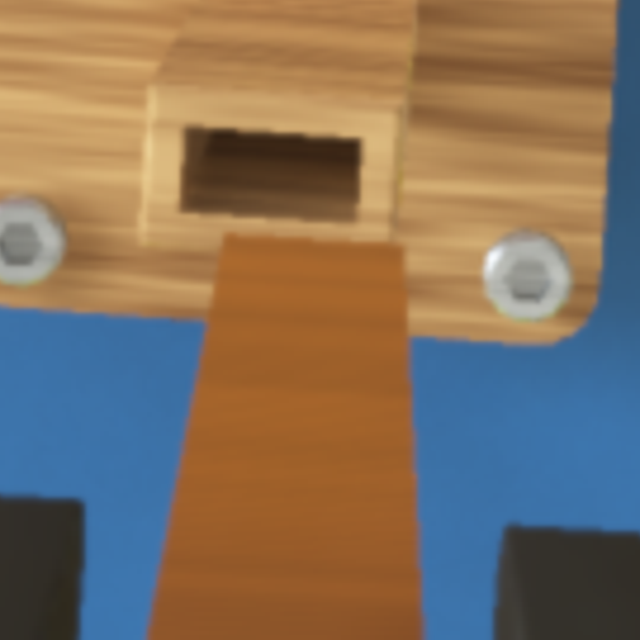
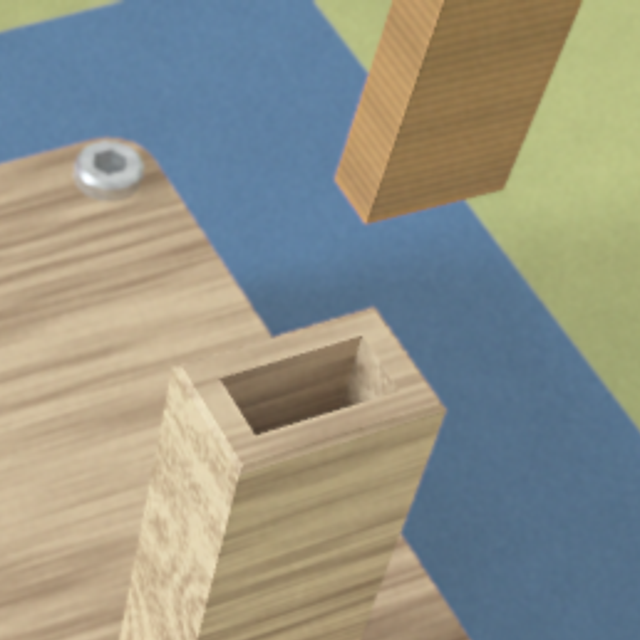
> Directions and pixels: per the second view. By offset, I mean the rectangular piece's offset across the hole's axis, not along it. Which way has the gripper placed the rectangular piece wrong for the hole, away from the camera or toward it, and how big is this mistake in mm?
Away from the camera, 2.1 mm.
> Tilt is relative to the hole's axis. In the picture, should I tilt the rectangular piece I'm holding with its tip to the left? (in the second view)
No
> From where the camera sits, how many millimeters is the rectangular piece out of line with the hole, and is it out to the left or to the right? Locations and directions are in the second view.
2.9 mm, to the right
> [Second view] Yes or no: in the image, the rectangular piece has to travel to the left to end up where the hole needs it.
Yes
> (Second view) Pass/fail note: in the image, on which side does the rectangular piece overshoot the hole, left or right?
Right
